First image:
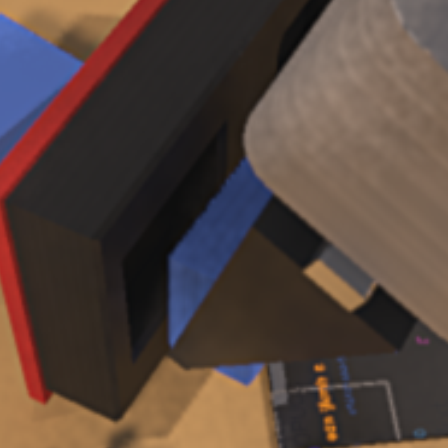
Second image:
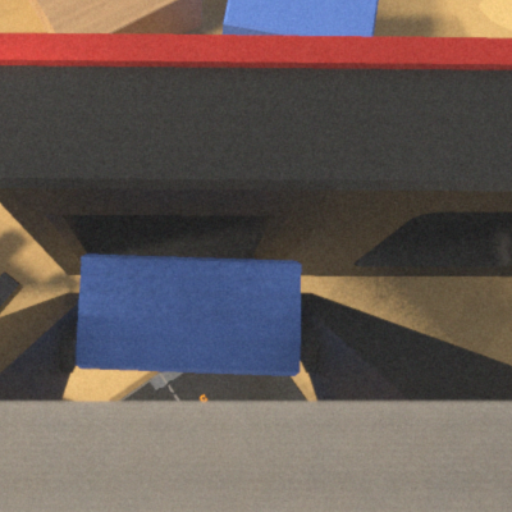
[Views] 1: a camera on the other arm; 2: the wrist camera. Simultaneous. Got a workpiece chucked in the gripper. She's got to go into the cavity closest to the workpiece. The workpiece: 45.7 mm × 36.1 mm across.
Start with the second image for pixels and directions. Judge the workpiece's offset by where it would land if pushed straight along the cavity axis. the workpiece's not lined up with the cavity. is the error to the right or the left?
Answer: to the right
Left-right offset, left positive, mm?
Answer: -5 mm
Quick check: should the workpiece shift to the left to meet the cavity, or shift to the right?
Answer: It should shift to the left.
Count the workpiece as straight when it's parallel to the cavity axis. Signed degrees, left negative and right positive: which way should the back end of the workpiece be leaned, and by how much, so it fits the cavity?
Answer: +2°
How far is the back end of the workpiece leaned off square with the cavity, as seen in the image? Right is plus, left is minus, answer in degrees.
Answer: -2°
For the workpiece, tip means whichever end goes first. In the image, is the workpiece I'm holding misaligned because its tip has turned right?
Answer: Yes
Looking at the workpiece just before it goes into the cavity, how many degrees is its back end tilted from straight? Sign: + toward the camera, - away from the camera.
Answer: -3°
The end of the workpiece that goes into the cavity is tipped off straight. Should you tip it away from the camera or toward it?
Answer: away
